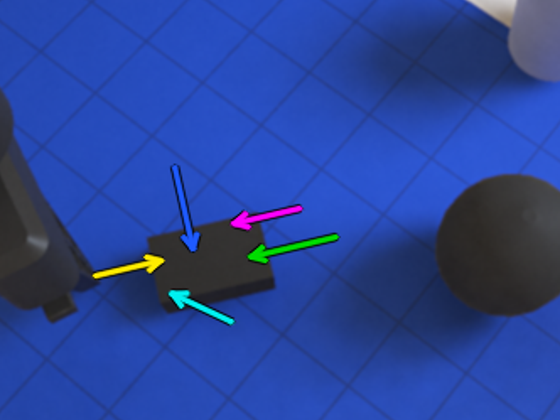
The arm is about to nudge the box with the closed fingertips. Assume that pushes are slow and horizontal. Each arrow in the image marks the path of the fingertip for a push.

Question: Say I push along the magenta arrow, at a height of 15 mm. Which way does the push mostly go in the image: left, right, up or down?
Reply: left

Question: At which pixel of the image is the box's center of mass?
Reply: (212, 263)

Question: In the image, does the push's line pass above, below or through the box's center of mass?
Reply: Above it

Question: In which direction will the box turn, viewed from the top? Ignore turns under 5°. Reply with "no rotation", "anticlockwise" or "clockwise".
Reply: anticlockwise
